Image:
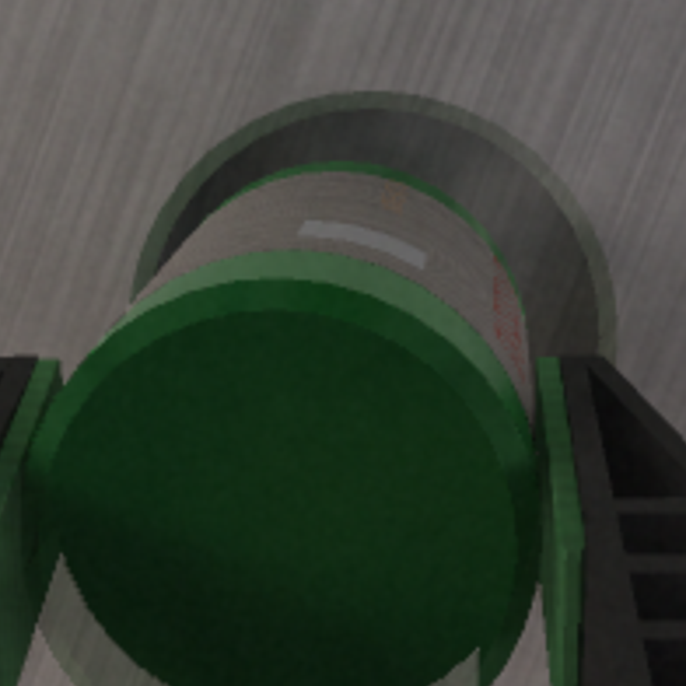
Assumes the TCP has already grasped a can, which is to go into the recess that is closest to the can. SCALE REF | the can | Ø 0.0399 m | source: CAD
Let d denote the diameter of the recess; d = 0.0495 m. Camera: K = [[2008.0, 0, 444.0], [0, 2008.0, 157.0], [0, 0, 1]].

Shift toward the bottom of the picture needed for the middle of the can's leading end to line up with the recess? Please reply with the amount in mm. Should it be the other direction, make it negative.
-0.4
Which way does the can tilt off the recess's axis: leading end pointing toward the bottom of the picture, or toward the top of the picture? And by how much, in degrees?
0 degrees
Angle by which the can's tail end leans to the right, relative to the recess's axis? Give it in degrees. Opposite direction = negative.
0
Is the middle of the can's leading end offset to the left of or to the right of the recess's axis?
left
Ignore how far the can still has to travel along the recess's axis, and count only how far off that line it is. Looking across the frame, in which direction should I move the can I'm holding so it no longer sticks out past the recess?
To the right.
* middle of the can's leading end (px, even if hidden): [343, 339]
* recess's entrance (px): [372, 334]
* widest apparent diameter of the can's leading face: 329 px
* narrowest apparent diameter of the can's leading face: 319 px
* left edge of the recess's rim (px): [146, 334]
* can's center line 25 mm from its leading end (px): [324, 397]
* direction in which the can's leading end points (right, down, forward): [0.02, -0.13, 0.99]
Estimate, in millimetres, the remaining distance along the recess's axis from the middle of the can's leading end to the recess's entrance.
Unclear from nearly end-on: about 0 to 10 mm. A side view would settle it.
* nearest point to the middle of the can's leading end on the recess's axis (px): [372, 336]
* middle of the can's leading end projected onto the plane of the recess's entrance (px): [343, 338]
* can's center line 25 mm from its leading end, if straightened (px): [326, 396]
